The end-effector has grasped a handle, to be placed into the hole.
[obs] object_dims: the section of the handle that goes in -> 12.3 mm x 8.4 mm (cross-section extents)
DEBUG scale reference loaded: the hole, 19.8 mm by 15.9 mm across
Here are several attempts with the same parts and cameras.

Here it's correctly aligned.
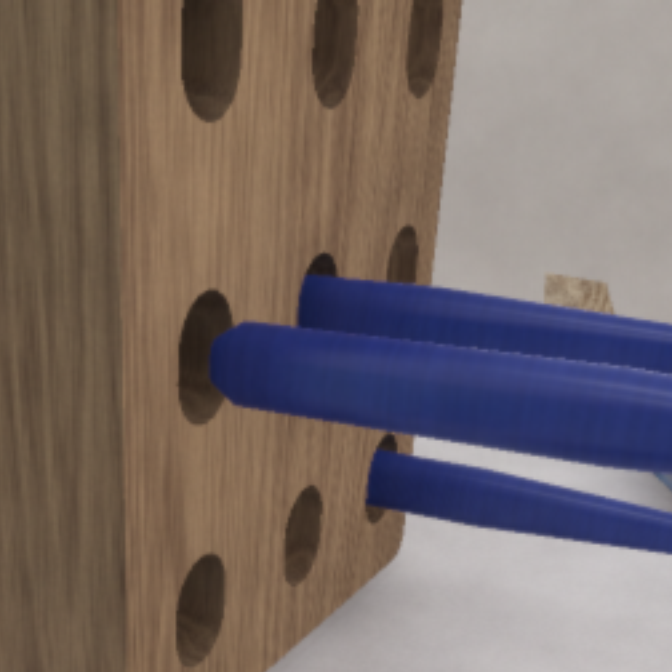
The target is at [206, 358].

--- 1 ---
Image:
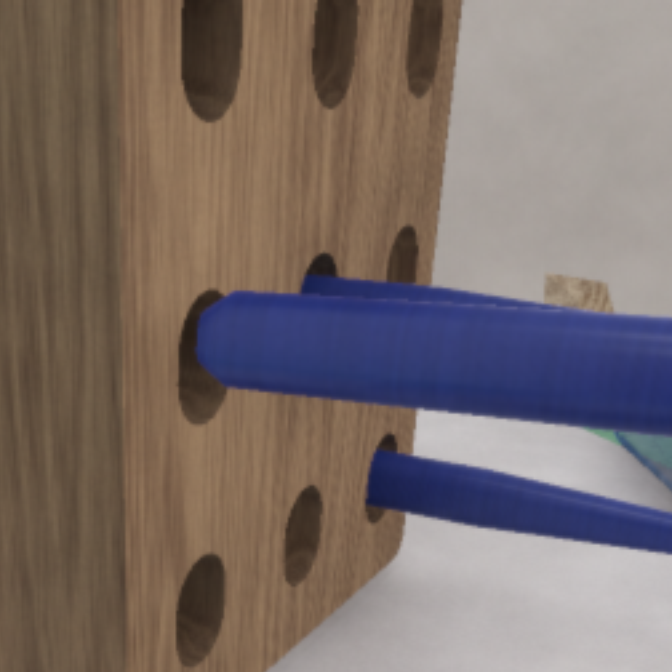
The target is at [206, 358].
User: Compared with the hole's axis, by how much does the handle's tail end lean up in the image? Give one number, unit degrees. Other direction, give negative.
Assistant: 2

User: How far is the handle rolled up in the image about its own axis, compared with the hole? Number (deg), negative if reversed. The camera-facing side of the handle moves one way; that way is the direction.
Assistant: 10

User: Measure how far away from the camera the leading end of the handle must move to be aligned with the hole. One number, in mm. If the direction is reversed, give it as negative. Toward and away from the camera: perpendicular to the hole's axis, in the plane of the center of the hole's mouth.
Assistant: 16.4

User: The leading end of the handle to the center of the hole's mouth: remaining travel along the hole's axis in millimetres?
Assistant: 8.8 mm

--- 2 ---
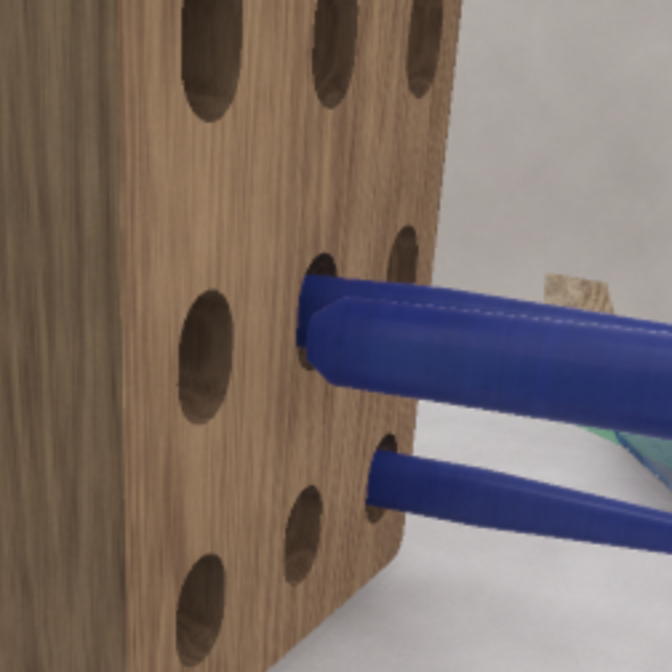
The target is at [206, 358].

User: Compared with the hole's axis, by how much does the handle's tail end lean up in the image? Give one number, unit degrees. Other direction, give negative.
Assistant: -1

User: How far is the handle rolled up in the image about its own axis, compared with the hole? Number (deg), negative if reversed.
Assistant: 0

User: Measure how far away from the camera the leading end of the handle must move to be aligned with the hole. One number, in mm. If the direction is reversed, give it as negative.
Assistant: -2.6

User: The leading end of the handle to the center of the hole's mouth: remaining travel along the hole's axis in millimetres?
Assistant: 15.6 mm

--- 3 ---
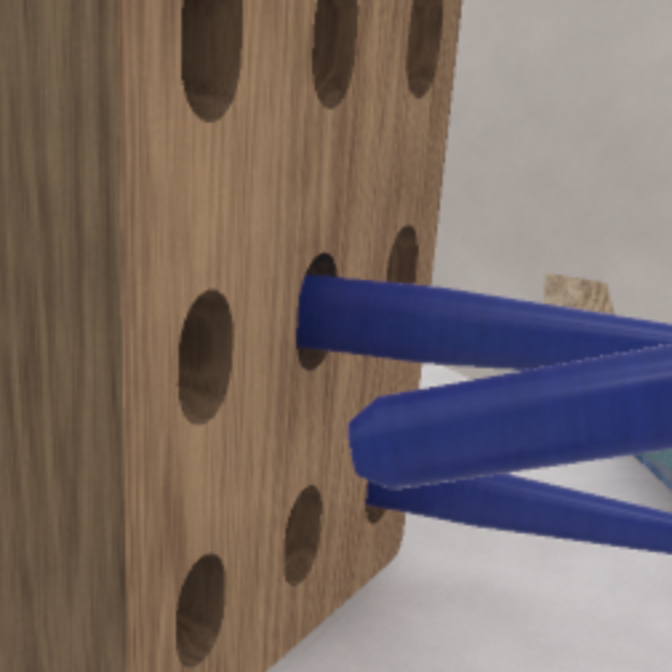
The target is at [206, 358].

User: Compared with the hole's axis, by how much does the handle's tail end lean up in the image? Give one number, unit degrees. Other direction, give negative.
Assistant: 19

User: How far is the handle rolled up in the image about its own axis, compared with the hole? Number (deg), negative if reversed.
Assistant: 0

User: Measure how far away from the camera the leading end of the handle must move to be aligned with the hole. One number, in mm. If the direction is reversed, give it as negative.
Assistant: 7.5

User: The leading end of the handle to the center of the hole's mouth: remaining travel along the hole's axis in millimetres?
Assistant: 28.5 mm

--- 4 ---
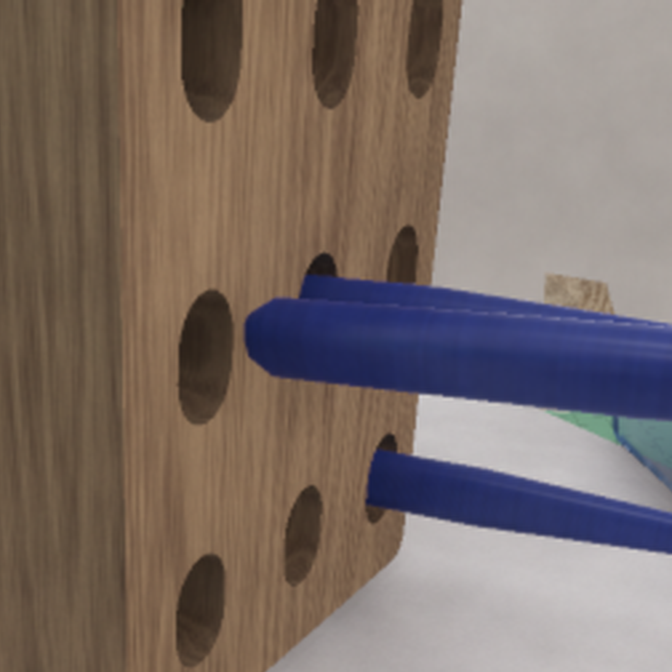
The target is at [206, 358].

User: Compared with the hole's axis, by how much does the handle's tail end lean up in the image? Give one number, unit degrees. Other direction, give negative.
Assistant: 2

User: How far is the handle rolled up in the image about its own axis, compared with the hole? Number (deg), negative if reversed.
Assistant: -24

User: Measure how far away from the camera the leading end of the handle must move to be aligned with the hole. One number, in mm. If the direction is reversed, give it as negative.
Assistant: -7.2

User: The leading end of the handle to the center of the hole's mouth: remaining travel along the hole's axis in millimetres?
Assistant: 3.3 mm

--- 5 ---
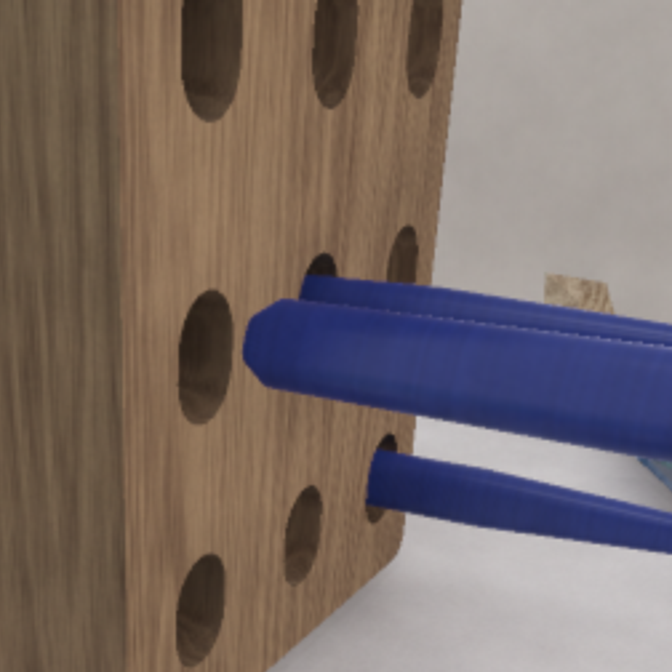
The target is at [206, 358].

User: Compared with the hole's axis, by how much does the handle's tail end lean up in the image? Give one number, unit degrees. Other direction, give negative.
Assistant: -1

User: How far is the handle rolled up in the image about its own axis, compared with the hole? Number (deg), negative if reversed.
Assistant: 19

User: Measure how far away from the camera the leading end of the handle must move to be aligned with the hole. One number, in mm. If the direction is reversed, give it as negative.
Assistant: 2.9

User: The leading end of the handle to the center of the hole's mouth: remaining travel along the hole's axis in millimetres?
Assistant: 8.9 mm

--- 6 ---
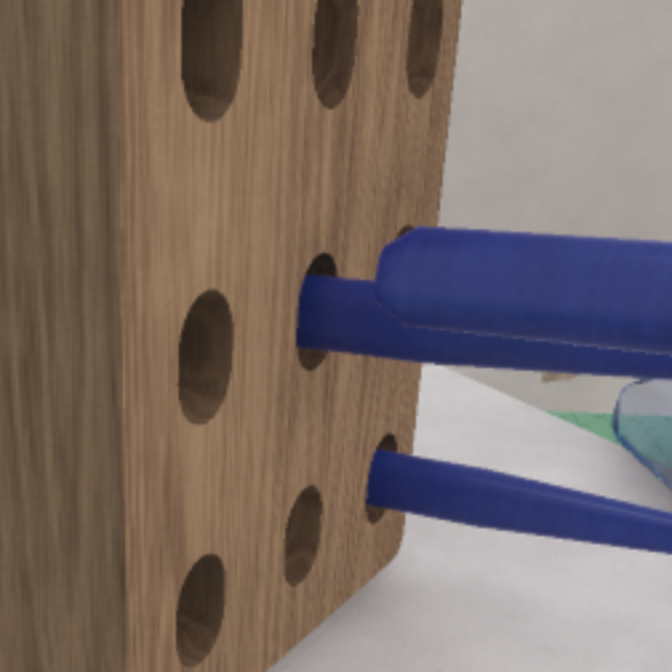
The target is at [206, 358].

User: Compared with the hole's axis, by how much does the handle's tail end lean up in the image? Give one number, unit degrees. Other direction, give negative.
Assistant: 0

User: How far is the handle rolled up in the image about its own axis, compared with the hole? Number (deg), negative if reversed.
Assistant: 18

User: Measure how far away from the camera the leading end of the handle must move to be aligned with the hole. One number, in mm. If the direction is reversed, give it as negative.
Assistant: 4.4

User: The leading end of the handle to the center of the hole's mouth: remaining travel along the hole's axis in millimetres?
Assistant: 26.8 mm

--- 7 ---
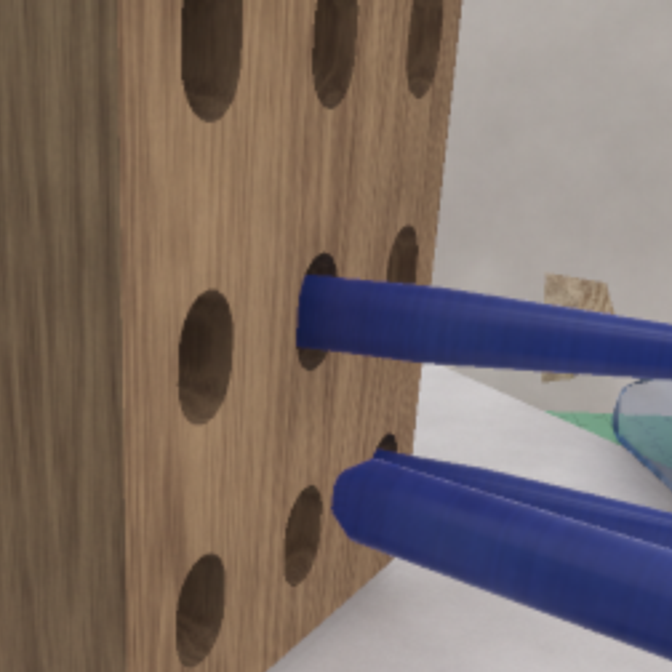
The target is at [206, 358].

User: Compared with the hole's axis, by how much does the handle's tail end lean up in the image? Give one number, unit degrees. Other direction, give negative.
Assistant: -6

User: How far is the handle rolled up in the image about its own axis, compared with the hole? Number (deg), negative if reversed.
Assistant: 3

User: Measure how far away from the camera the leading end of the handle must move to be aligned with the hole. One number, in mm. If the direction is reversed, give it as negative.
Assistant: -5.2

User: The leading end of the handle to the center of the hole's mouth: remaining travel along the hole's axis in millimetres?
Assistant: 23.4 mm
